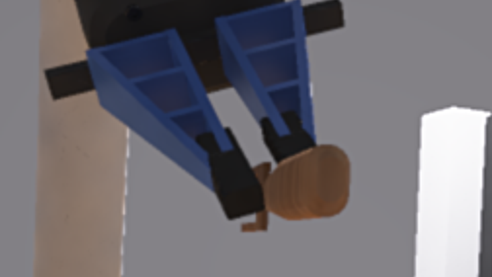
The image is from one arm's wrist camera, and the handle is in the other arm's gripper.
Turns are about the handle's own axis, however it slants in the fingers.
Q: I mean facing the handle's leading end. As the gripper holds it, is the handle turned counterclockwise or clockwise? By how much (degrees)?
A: Clockwise, 19 degrees

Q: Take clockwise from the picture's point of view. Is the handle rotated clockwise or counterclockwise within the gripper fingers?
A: Clockwise
